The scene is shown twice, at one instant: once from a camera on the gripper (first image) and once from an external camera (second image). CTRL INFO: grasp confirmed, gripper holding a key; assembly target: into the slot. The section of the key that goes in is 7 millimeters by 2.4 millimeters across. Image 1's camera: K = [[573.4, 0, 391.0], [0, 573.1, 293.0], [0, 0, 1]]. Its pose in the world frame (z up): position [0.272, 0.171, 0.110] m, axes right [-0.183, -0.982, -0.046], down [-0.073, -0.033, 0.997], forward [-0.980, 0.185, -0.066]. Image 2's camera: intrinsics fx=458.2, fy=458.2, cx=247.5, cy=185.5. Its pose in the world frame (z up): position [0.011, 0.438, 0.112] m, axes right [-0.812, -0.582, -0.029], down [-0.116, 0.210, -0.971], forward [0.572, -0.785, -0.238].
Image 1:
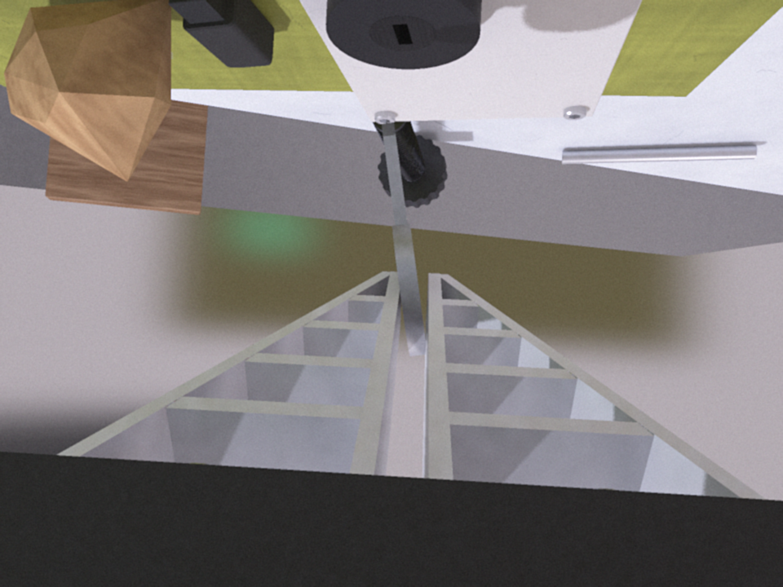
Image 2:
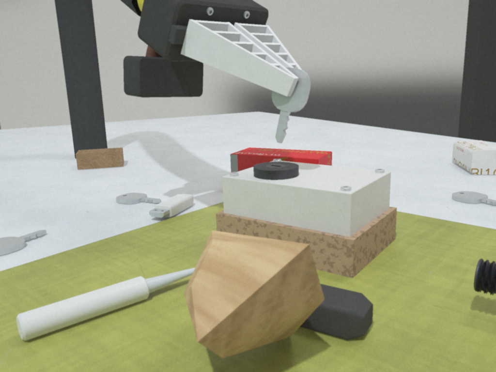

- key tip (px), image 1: [387, 124]
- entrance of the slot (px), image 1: [402, 34]
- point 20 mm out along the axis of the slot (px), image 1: [398, 136]
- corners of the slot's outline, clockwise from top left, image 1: [392, 24], [407, 23], [413, 43], [398, 44]
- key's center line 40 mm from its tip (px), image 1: [414, 321]
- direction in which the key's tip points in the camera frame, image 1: [-0.14, -0.99, -0.06]
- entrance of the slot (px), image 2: [276, 165]
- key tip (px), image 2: [279, 142]
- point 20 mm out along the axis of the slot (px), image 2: [275, 135]
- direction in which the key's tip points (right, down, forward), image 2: [-0.19, 0.96, 0.20]
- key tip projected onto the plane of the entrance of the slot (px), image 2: [279, 167]
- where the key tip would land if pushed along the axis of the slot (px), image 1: [391, 47]
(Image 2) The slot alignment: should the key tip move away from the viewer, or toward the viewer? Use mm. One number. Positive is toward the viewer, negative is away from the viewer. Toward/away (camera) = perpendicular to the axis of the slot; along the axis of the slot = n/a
-5.2
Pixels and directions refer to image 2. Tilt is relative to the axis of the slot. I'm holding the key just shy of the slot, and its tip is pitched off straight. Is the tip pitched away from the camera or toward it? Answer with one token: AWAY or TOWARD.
TOWARD
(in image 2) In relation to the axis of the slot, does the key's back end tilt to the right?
yes
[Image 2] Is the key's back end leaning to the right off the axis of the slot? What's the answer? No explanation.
yes
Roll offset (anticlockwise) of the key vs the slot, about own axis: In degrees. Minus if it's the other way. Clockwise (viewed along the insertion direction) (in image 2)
-8.0
